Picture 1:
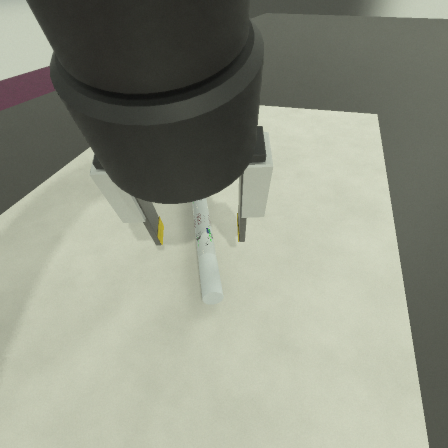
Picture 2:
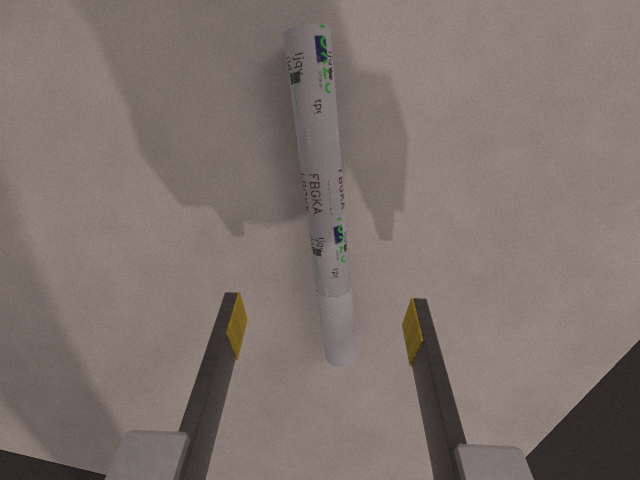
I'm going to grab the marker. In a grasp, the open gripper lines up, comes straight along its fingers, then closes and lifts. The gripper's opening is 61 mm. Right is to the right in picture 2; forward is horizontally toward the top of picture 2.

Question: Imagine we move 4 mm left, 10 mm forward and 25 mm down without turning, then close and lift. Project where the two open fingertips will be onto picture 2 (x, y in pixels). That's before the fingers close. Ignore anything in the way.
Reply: (249, 253) and (387, 257)

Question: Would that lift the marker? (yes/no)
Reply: yes
